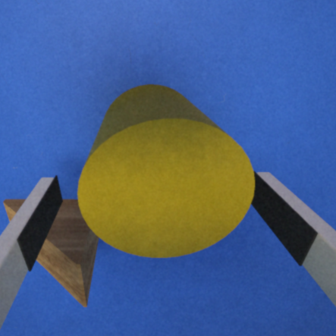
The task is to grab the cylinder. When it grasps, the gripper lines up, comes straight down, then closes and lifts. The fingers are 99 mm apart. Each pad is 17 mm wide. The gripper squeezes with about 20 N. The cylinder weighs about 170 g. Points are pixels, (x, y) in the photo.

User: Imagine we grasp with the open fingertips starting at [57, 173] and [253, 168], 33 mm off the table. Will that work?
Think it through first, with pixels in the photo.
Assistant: Way in: clear.
The fingers overlap it by 28 mm from their tips.
Width at the pads: 61 mm
Once gripped, the pads press on it head-on.
Weight: about 170 g
Center of mass: [155, 156], 7 mm horizontally from the middle of where it's gripped
The pads can hold that.
Answer: Yes
